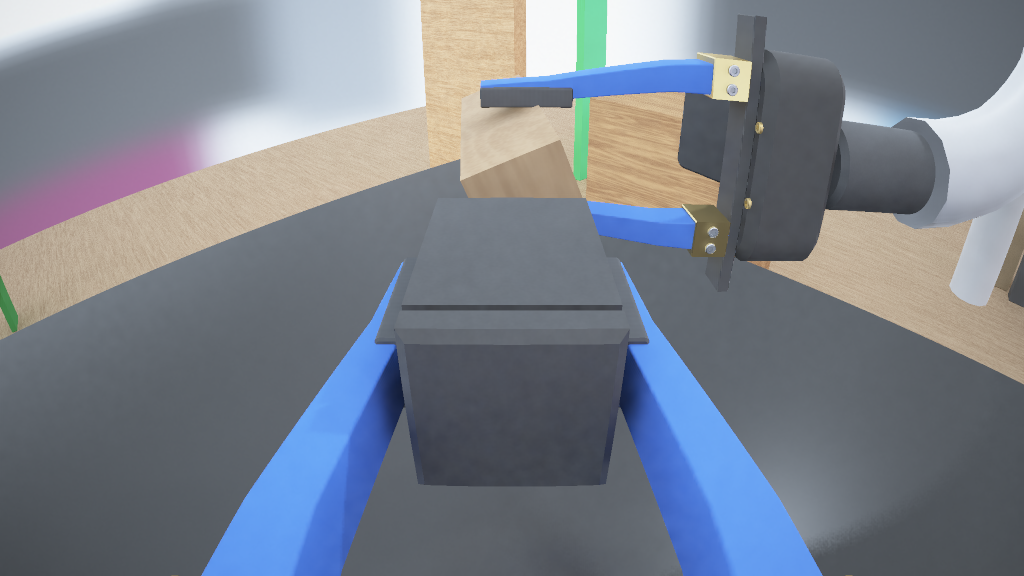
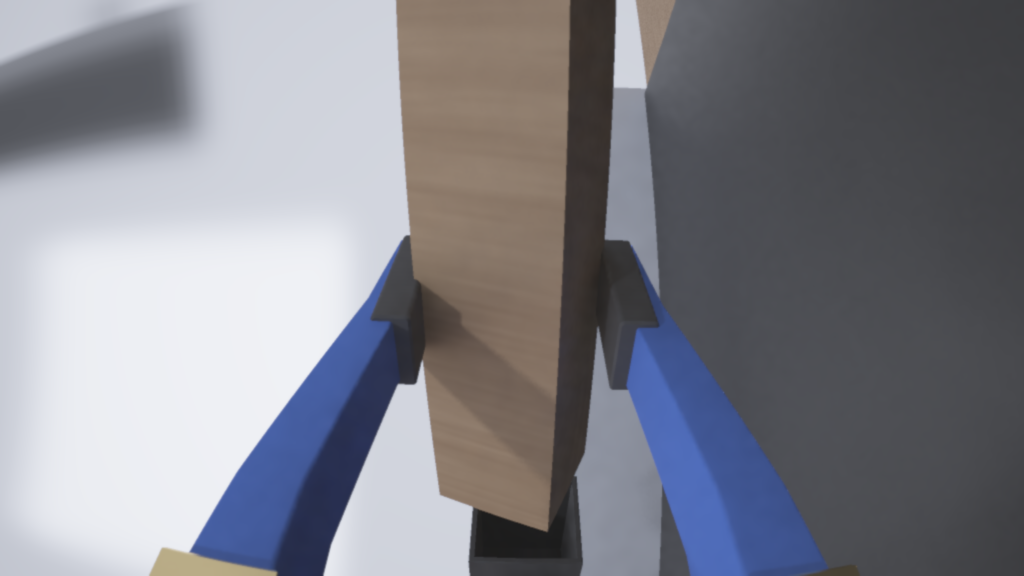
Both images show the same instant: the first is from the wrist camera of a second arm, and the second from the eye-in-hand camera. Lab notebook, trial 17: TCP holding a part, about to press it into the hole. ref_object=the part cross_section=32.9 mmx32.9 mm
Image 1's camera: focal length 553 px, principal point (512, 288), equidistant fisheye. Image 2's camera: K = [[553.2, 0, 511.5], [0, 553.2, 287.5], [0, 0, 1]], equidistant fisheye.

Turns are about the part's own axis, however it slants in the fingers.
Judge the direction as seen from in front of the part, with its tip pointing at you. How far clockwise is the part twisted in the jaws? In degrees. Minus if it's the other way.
-22
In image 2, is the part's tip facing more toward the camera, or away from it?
away
